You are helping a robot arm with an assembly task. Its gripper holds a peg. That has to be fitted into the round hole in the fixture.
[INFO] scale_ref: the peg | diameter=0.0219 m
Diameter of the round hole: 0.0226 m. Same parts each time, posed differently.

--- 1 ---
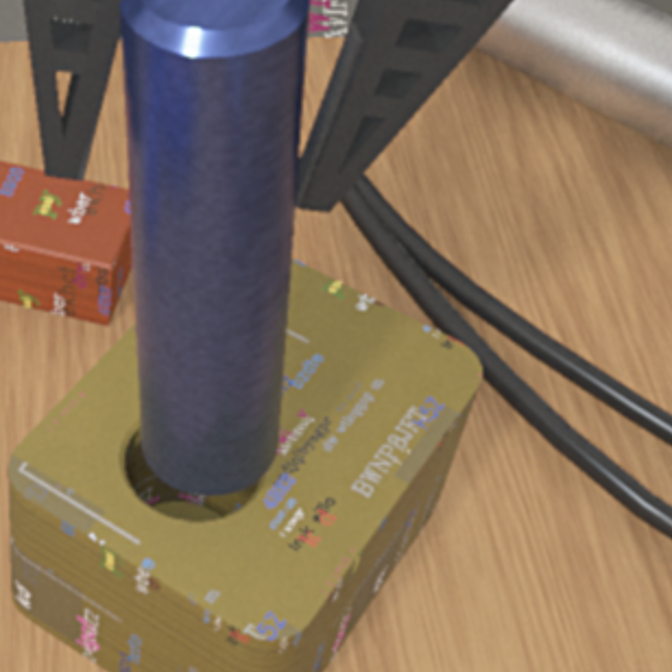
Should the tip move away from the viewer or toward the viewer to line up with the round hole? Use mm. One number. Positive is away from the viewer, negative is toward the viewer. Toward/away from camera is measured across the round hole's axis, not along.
0.1
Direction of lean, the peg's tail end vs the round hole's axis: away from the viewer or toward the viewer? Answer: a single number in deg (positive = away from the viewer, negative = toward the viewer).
-2.3
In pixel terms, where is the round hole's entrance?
[193, 460]
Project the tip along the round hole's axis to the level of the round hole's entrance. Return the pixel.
[207, 463]

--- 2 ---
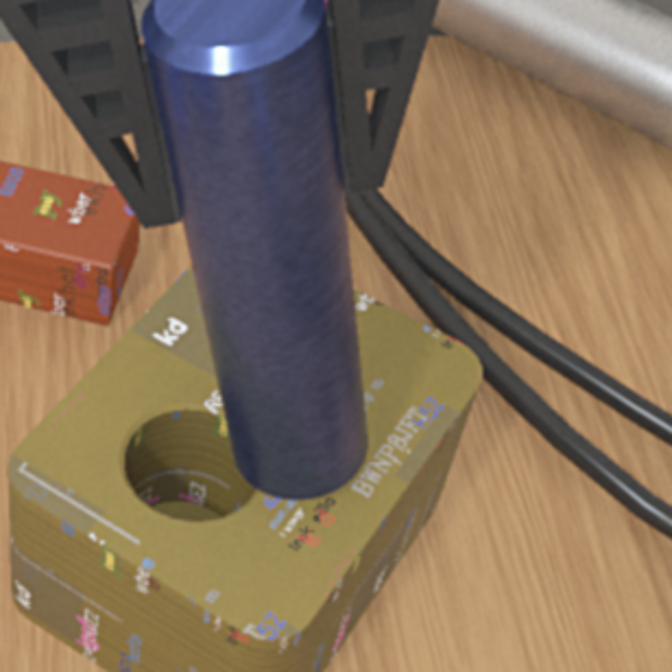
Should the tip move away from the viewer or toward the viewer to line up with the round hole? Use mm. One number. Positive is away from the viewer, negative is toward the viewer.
-4.3
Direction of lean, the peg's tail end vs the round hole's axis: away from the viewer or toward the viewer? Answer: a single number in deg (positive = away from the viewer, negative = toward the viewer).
-3.2
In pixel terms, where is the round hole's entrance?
[193, 460]
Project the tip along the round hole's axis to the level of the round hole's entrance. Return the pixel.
[299, 459]

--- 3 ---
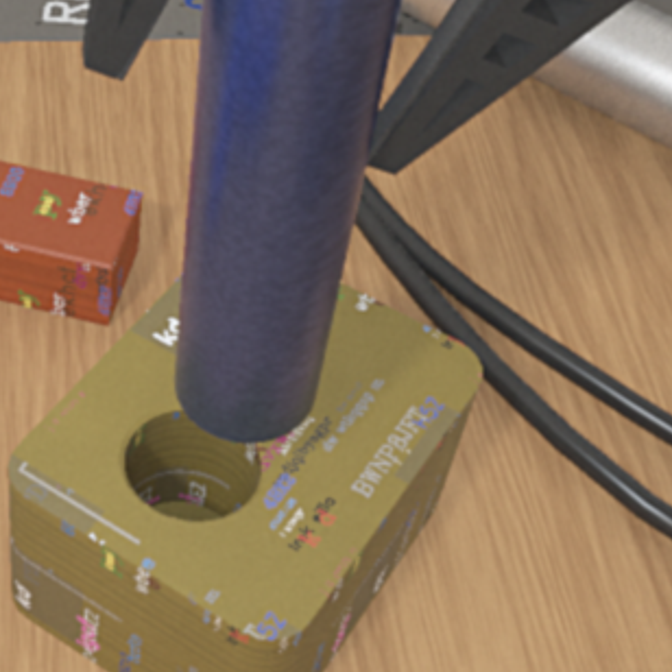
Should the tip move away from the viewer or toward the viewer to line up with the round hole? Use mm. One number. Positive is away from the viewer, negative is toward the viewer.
-1.6
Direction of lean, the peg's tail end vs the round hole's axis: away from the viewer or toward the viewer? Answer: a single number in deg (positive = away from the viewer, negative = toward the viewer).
-5.5
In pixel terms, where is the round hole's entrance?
[193, 460]
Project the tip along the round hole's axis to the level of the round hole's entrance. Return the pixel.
[232, 459]

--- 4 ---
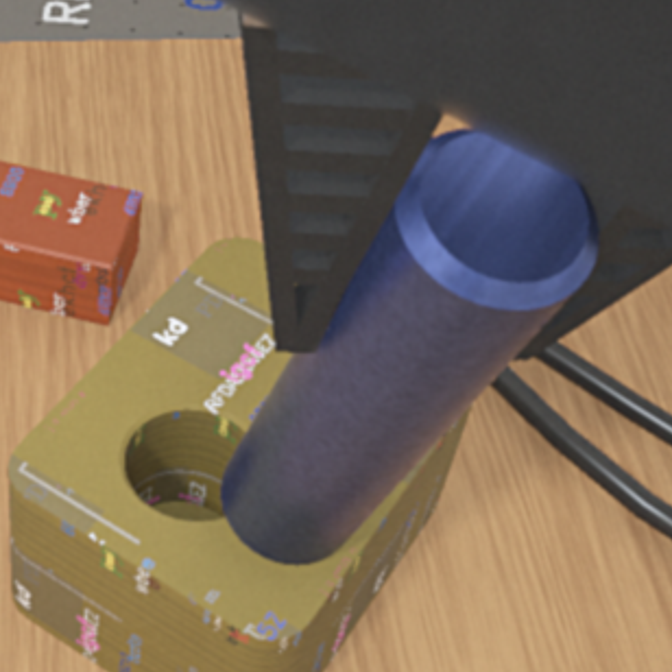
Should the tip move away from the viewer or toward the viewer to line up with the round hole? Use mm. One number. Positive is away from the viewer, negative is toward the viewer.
7.0
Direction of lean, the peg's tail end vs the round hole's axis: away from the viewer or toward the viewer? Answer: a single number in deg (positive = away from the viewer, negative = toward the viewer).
-13.9
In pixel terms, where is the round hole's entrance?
[193, 460]
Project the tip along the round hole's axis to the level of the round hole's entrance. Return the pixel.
[283, 513]

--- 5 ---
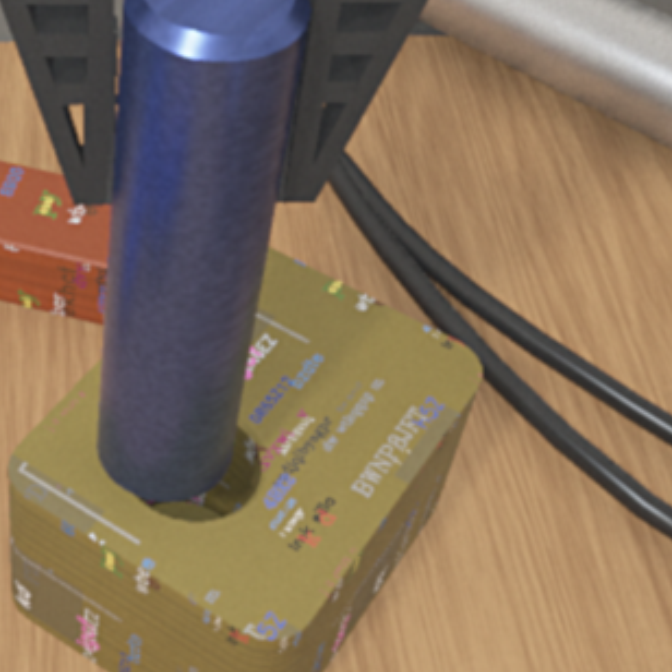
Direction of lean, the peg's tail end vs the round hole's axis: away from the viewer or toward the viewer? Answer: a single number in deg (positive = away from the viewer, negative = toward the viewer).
-0.5
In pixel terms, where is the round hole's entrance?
[193, 460]
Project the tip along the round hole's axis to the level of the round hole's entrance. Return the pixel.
[162, 460]

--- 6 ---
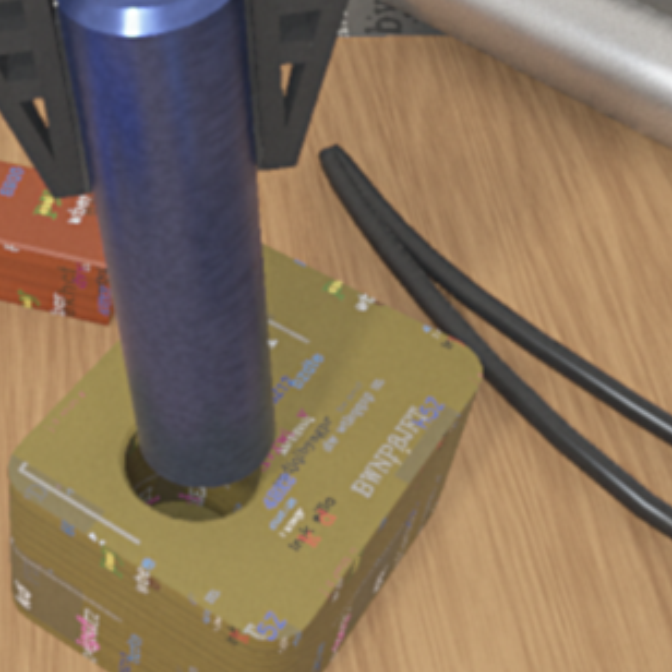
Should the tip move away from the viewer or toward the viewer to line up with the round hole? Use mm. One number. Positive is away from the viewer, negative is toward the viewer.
-0.4
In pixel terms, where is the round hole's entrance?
[193, 460]
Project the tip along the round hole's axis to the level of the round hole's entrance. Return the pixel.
[204, 460]

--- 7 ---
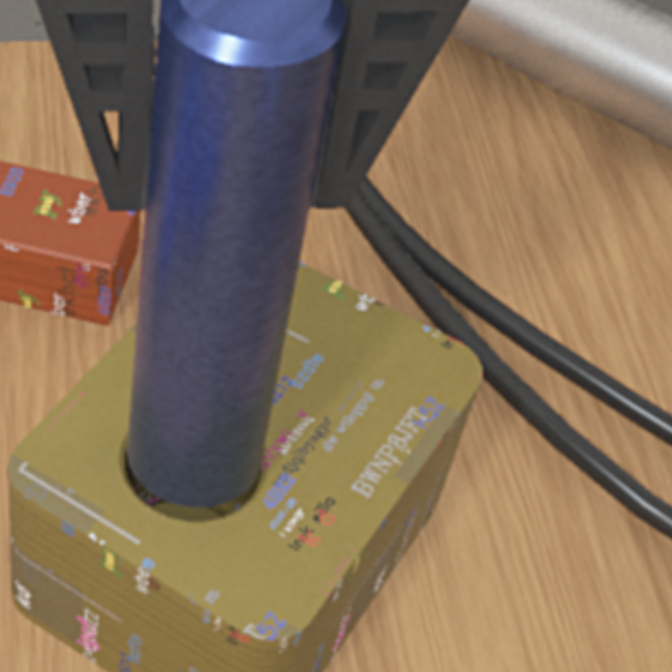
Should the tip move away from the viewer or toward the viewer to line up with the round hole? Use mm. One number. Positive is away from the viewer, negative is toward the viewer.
0.0
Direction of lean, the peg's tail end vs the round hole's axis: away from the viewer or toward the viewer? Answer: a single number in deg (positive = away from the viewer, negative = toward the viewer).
0.0
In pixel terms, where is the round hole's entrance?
[193, 460]
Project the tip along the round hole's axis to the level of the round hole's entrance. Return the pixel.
[193, 460]
